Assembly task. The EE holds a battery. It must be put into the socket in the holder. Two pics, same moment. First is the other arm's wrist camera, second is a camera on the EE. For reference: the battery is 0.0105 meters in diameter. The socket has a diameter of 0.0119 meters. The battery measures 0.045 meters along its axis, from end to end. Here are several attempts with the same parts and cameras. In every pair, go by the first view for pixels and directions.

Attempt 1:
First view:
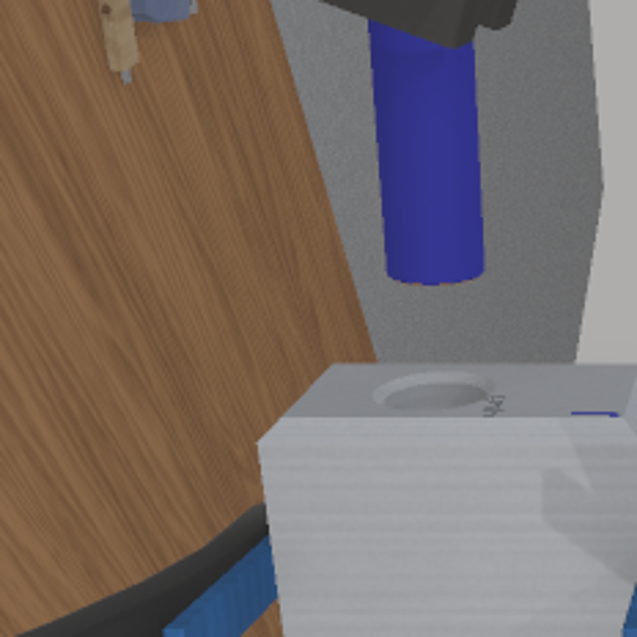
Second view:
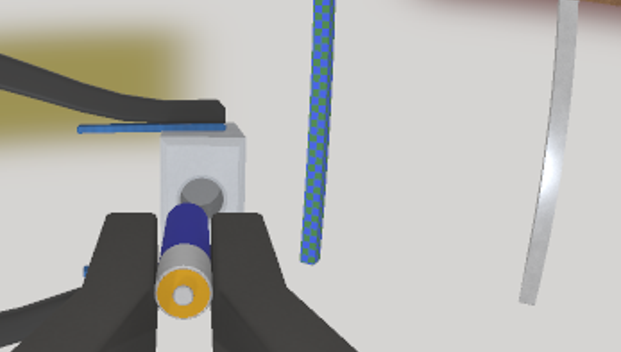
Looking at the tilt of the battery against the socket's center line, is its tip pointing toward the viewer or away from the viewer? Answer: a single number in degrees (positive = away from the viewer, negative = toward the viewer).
1
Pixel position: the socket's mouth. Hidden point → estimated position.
(434, 390)
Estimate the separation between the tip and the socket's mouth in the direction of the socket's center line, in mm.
14.8 mm

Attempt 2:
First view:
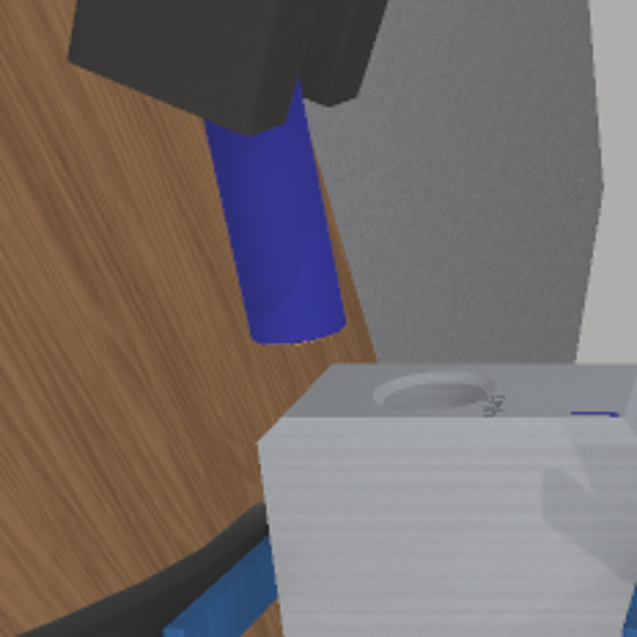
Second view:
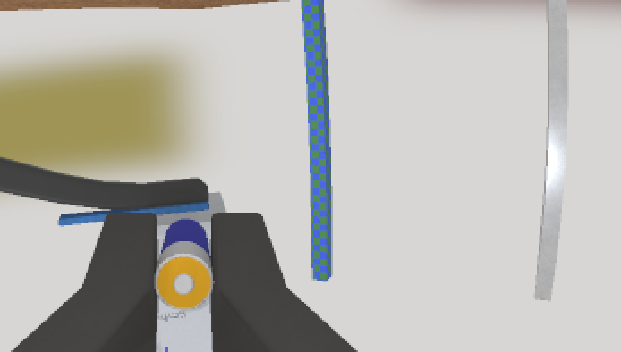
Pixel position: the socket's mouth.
(434, 390)
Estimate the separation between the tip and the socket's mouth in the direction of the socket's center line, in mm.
6.8 mm

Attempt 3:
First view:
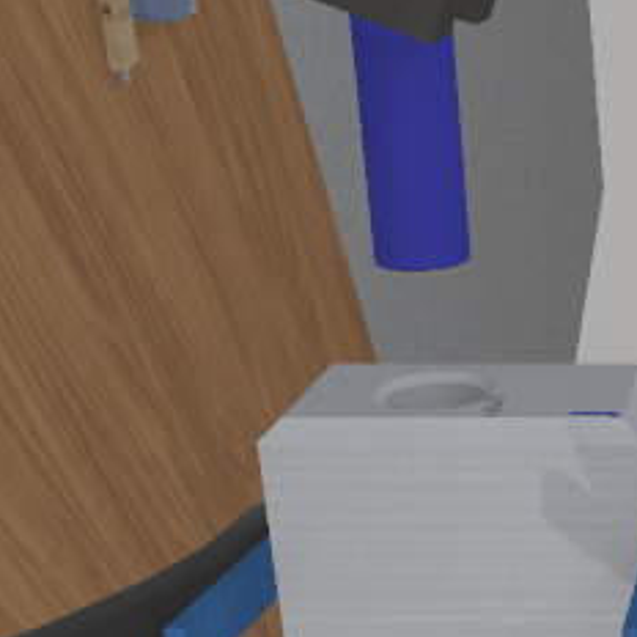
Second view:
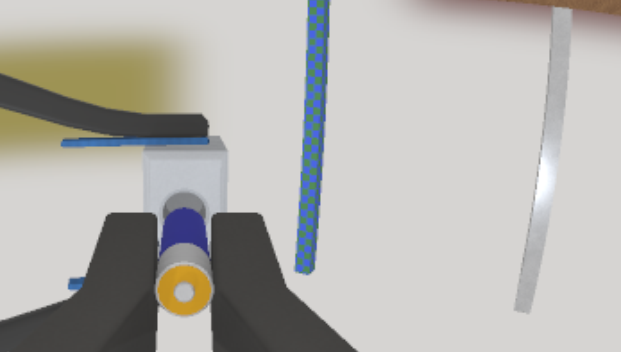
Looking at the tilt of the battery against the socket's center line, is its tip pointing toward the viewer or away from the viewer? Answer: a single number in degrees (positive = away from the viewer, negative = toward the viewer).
0
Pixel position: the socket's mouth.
(434, 390)
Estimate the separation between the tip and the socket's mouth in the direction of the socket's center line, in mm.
15.2 mm
